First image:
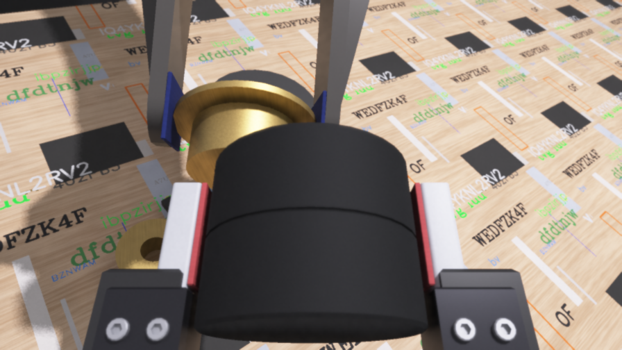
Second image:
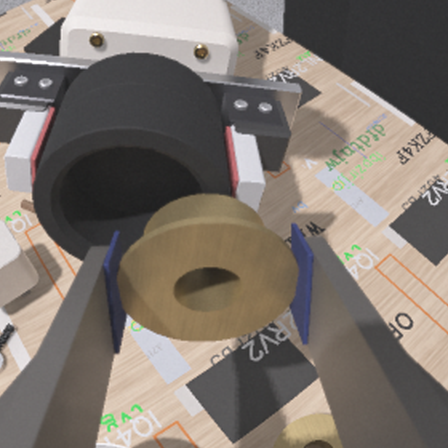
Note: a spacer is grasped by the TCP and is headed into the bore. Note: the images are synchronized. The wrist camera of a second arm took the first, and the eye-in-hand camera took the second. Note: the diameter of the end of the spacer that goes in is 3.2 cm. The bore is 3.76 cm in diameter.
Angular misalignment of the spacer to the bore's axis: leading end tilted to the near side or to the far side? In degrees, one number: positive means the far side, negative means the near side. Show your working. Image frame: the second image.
Leading end at (204, 241)
10 mm back along its center line: (206, 270)
If it were straight, that would be at (206, 271)
The difference has a component of 1.4 px to the near side
At about 2.6 px/mm, that's 1.4 / 2.6 = 0.5 mm
Its back end leans asin(0.5 / 10) = 3° that way, so its leading end points to the far side
=> 3

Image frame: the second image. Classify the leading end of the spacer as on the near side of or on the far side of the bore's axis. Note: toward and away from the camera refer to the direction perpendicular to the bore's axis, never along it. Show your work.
The second image: leading end at (204, 241), bore at (130, 211)
The first image: leading end at (243, 174), bore at (310, 176)
Let g be the gap along the axis, d the offset away from the second image's camera, and s the offset to the right in the second image
s ≈ 19.1 mm
In the second image it looks 6.1 mm out along the axis: 0.69 g + 0.72 d - 0.08 s = 6.1
In the first image it looks 0.8 mm out along the axis: 0.88 g - 0.47 d + 0.05 s = 0.8
Solving: g = 3.6 mm, d = 7.1 mm
=> far side
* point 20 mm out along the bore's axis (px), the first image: (310, 117)
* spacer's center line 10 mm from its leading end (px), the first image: (245, 144)
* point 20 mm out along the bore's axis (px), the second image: (124, 271)
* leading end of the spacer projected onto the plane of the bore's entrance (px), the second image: (204, 232)
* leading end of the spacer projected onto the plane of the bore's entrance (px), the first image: (242, 185)

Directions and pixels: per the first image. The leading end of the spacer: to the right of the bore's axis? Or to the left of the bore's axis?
left

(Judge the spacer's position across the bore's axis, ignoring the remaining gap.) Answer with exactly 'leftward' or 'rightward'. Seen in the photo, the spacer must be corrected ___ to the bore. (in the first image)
rightward
